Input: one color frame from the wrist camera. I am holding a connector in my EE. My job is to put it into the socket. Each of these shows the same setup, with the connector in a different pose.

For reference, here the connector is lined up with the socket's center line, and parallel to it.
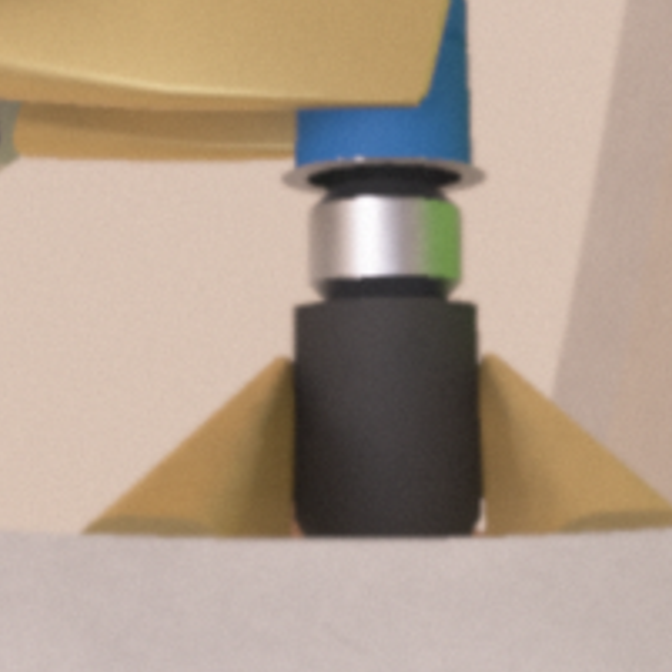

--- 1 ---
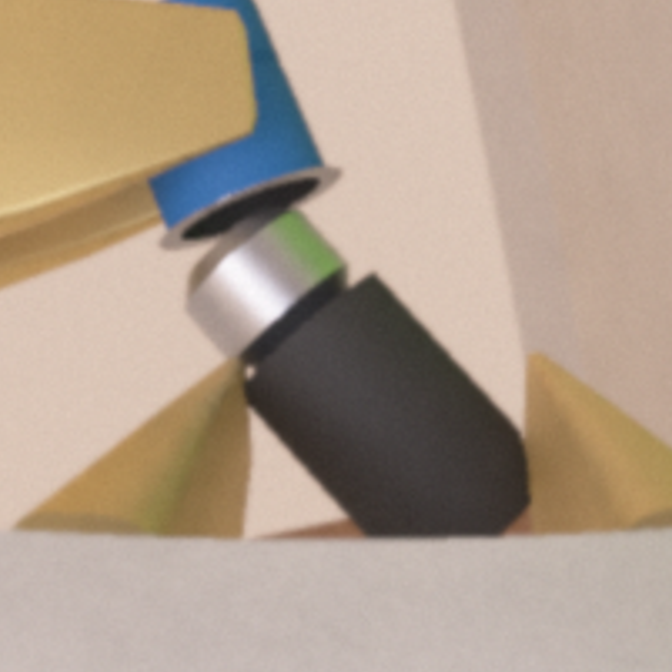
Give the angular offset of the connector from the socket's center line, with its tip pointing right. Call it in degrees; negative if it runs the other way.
-19

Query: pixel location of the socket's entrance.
[251, 209]

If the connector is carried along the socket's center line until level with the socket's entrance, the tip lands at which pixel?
[216, 215]

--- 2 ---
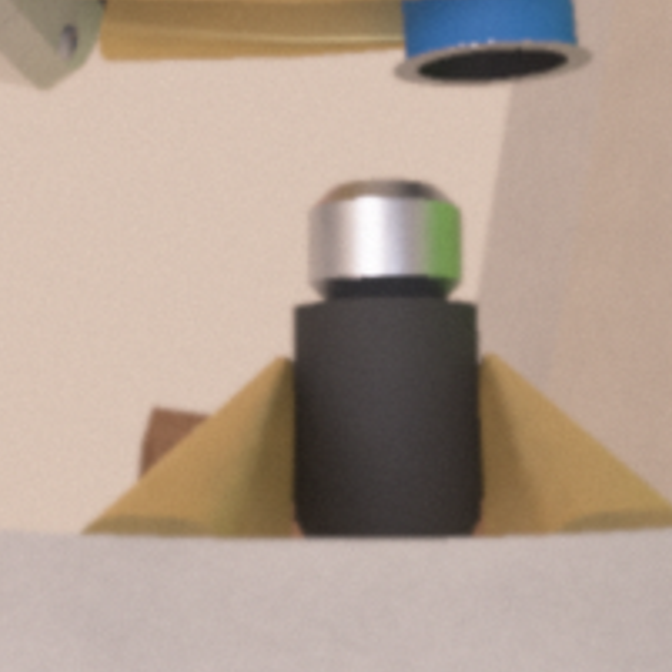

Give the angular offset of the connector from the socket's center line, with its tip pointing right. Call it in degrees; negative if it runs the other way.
2

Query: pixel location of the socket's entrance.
[492, 65]

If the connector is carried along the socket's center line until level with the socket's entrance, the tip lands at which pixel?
[377, 71]

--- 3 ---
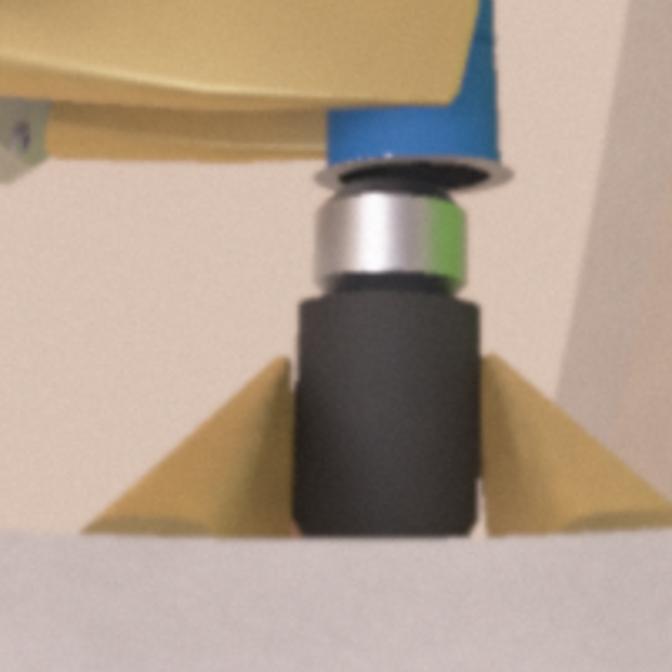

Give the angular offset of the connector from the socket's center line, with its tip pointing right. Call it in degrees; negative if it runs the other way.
2

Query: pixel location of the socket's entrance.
[414, 178]

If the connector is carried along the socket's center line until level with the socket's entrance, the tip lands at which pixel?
[391, 176]

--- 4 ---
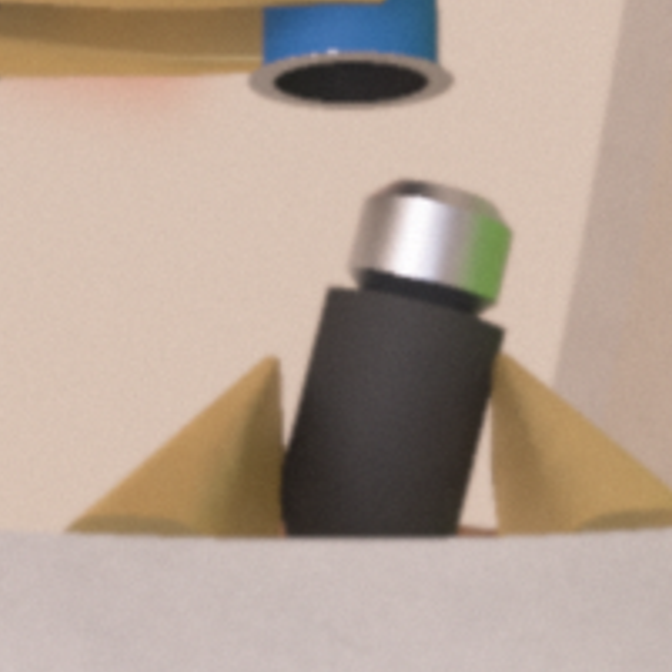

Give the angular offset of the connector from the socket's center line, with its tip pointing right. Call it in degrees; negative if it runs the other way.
14

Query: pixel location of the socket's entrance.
[351, 83]

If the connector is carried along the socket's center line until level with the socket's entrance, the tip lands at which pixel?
[441, 89]

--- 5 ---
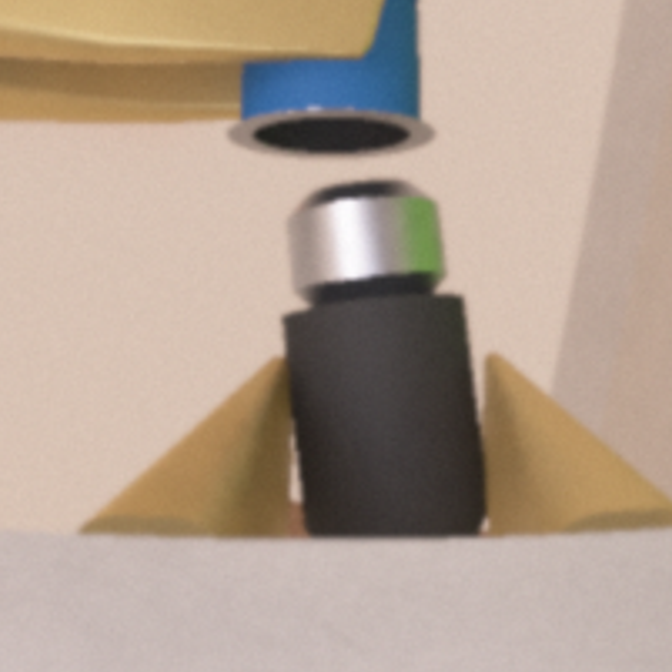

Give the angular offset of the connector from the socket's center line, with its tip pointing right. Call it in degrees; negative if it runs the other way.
-6

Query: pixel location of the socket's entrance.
[331, 135]

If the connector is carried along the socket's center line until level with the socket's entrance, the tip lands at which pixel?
[359, 142]
